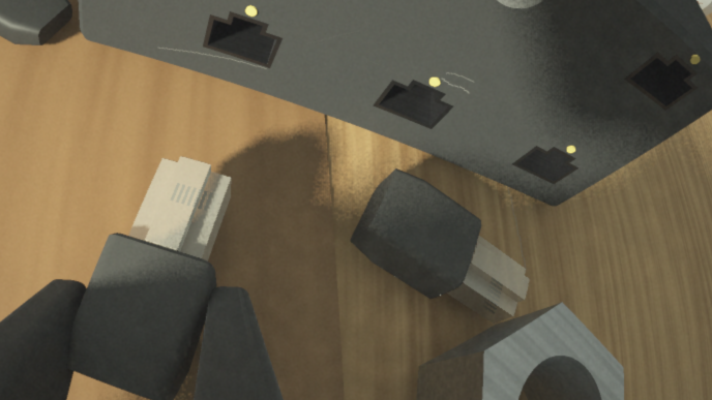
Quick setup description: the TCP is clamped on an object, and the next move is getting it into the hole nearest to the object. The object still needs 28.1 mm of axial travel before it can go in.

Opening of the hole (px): (241, 42)
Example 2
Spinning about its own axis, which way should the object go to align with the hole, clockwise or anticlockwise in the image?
It should go clockwise.
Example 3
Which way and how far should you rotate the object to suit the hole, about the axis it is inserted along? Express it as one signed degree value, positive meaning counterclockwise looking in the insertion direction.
-10.3°
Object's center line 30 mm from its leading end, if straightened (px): (145, 356)
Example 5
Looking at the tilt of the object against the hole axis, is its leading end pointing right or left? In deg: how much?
Right, 3.9°
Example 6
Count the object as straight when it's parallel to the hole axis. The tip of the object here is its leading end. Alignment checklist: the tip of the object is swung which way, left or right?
right
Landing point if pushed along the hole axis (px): (239, 56)
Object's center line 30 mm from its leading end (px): (131, 351)
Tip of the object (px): (197, 176)
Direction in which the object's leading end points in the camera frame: [0.25, -0.87, 0.42]
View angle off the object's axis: 63.4°
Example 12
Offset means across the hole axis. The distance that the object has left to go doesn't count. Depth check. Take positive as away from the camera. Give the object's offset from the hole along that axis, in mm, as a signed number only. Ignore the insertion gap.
+3.9
